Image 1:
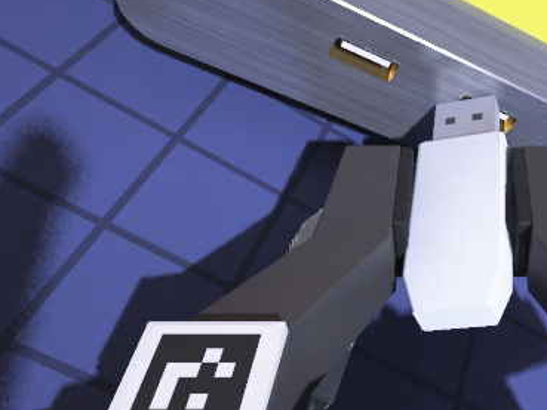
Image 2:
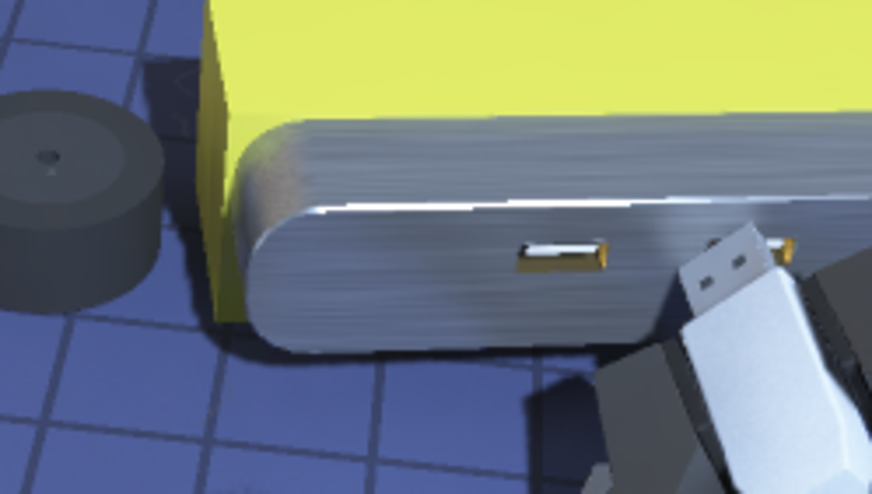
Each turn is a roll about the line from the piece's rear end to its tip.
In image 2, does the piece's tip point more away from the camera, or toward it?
Away
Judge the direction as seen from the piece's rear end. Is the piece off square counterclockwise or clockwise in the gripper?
Counterclockwise
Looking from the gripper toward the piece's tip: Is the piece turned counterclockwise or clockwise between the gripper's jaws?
Counterclockwise
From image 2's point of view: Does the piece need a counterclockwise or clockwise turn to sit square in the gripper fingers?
Clockwise
